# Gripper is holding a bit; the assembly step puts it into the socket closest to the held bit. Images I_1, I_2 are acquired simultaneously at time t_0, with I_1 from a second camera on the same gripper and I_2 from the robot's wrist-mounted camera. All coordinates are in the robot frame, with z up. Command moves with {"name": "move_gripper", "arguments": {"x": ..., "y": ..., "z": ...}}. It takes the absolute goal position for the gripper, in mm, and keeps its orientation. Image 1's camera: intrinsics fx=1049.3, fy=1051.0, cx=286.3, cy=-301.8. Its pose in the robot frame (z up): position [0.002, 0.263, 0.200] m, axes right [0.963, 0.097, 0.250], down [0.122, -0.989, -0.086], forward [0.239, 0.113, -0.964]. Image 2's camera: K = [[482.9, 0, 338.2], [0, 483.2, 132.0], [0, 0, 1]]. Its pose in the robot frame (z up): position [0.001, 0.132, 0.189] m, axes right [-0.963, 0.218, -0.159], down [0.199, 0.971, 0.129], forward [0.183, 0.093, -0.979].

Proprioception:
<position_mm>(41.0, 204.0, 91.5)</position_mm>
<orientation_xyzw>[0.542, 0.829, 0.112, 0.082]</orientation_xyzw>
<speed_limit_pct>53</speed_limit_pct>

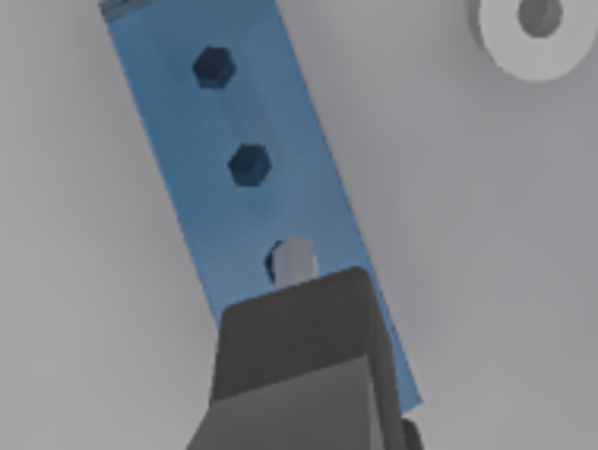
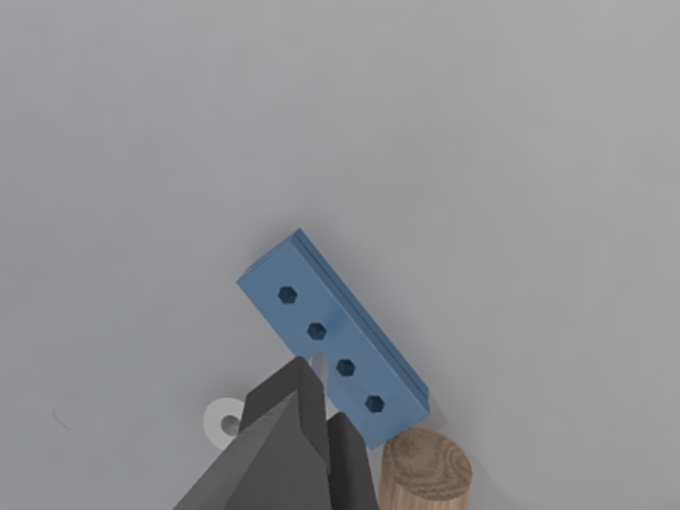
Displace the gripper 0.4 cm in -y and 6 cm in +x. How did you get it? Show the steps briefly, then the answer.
Now at (41.0, 204.0, 91.5)
Move by (60.0, -4.0, 0.0)
x: 41.0 + 60.0 = 101.0
y: 204.0 - 4.0 = 200.0
z: 91.5 + 0.0 = 91.5
Answer: {"name": "move_gripper", "arguments": {"x": 101.0, "y": 200.0, "z": 91.5}}

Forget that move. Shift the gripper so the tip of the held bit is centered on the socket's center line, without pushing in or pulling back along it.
{"name": "move_gripper", "arguments": {"x": 42.4, "y": 199.6, "z": 91.5}}
